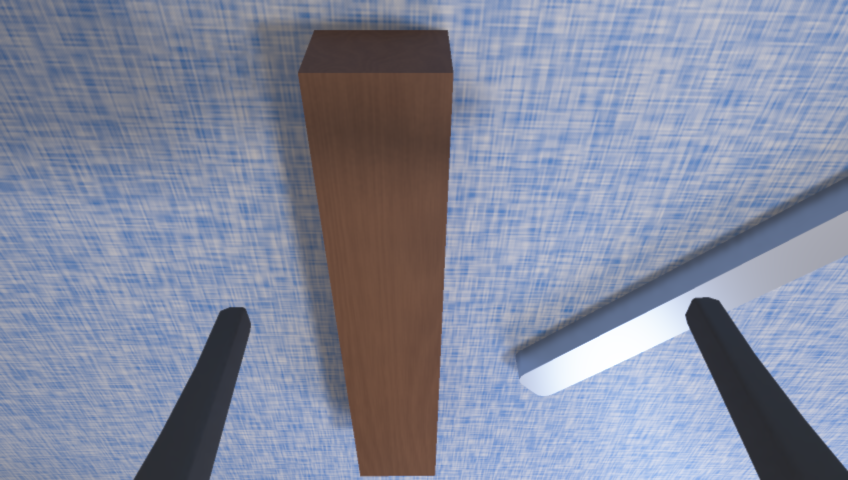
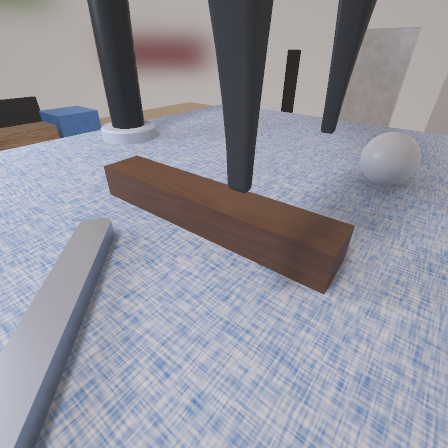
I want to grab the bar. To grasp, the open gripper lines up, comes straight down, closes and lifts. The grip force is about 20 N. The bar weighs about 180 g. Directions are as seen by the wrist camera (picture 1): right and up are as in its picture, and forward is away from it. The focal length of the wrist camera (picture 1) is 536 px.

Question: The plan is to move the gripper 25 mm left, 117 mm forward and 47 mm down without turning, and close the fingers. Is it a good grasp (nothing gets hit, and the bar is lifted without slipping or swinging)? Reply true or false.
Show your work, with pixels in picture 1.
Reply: Open fingertips: (278, 383) and (503, 378)
Their height above the table: 28 mm
Way in: clear.
The fingers overlap it by 3 mm from their tips.
Width at the pads: 40 mm
Once gripped, the pads press on it head-on.
Weight: about 180 g
Center of mass: (391, 315), 30 mm horizontally from the middle of where it's gripped
The pads can hold that.
Answer: true

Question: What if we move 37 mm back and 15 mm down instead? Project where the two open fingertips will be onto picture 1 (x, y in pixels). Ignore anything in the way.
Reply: (173, 441) and (801, 428)
